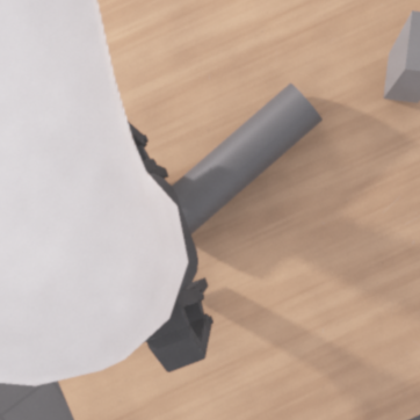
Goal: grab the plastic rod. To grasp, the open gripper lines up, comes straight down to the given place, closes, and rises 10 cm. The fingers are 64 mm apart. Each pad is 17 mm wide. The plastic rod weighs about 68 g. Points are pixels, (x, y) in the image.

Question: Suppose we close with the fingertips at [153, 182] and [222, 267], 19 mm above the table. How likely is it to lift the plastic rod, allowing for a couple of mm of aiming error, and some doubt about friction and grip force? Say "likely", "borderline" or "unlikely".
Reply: borderline
